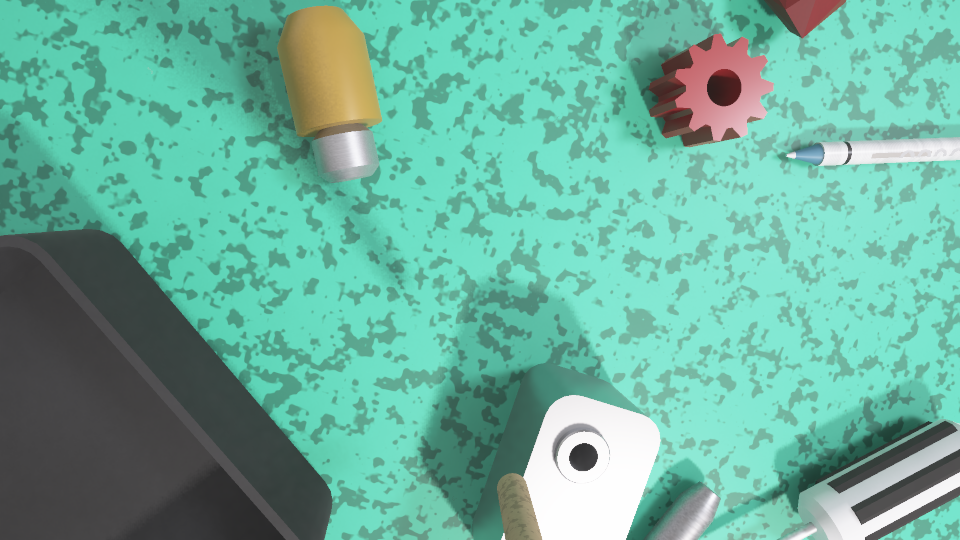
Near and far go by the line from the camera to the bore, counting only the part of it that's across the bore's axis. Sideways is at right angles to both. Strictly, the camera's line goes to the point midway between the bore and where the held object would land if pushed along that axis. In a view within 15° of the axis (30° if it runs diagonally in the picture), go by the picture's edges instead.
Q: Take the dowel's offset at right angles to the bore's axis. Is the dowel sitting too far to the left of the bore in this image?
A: Yes
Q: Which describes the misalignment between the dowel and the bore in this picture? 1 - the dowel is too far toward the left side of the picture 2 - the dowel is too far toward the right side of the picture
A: 1
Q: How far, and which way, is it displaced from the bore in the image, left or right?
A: 18.9 mm left
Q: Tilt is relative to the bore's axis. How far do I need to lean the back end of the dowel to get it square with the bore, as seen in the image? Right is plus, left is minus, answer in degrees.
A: 2°
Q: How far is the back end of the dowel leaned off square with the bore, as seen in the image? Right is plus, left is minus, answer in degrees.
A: -2°
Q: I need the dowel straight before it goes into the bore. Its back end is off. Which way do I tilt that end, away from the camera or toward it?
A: Away from the camera.
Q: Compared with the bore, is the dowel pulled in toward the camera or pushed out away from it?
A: Pulled in
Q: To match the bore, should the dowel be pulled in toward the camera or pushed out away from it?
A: Pushed out
